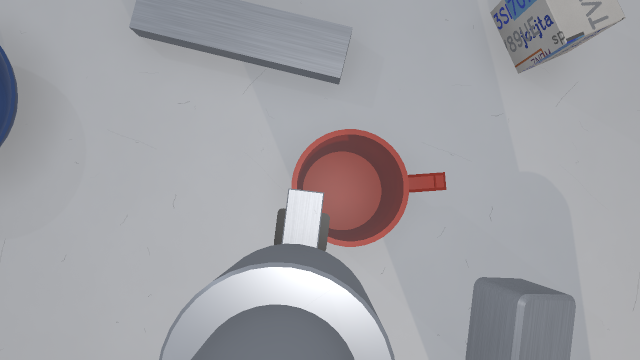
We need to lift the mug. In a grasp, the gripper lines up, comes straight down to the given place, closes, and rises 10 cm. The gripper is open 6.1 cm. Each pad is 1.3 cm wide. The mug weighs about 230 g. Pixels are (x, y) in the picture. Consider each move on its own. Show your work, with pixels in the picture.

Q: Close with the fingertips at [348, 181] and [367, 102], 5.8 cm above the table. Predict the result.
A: Way in: clear.
The fingers overlap it by 4.5 cm from their tips.
Width at the pads: 0.3 cm
Once gripped, the pads press on it about 10° from head-on.
Weight: about 230 g
Center of mass: [353, 189], 3.4 cm horizontally from the middle of where it's gripped
The pads can hold that.
Answer: It's held firmly, and lifts cleanly.

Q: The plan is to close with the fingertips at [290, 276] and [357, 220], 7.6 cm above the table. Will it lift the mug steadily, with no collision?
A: Way in: clear.
The fingers overlap it by 2.6 cm from their tips.
Width at the pads: 0.7 cm
Once gripped, the pads press on it head-on.
Weight: about 230 g
Center of mass: [353, 189], 3.8 cm horizontally from the middle of where it's gripped
The pads can hold that.
Answer: Yes

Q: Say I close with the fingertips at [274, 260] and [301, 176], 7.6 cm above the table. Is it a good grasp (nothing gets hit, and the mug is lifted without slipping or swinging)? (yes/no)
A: Way in: a finger hits the mug at [293, 171].
Answer: no

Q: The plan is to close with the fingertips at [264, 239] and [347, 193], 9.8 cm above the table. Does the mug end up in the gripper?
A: Way in: clear.
The fingers overlap it by 0.5 cm from their tips.
Width at the pads: 0.3 cm
Once gripped, the pads press on it head-on.
Weight: about 230 g
Center of mass: [353, 189], 4.2 cm horizontally from the middle of where it's gripped
The pads can hold that.
Answer: Yes

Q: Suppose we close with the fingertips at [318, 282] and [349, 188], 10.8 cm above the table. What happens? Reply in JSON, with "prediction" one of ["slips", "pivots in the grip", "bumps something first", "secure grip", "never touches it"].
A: Way in: clear.
Between the pads: nothing. They close 0.5 cm short of it.
Answer: {"prediction": "never touches it"}

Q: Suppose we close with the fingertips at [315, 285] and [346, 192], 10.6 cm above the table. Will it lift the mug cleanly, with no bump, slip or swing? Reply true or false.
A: Way in: clear.
Between the pads: nothing. They close 0.4 cm short of it.
Answer: false
